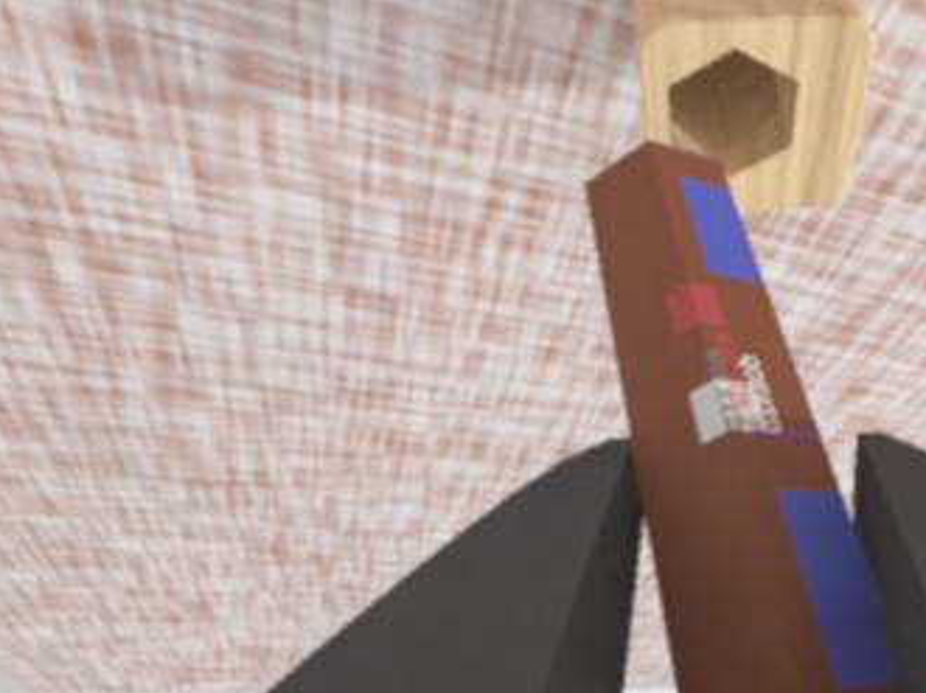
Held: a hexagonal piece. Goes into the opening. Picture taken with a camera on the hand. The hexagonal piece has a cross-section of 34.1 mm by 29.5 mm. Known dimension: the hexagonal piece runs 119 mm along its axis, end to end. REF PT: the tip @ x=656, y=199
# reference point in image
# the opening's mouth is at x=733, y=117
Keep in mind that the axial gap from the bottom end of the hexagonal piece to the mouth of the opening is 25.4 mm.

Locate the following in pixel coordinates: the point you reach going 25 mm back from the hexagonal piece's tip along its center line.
x=677, y=278
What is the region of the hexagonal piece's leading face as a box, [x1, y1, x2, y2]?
[591, 143, 716, 247]
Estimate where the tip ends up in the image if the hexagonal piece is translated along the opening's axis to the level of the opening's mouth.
x=651, y=131
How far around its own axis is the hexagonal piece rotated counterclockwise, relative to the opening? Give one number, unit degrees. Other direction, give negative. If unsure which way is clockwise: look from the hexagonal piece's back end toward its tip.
3.0
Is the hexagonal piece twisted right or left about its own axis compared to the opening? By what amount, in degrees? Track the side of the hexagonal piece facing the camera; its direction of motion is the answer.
3.0 degrees left
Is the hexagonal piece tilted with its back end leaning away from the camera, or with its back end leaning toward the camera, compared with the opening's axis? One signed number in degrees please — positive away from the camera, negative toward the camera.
1.0
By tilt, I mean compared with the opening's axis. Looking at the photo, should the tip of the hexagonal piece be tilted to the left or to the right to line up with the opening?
To the right.
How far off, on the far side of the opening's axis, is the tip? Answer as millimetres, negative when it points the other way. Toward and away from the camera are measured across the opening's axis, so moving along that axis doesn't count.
1.0
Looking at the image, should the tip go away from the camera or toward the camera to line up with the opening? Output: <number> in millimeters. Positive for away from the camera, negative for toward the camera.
-1.0
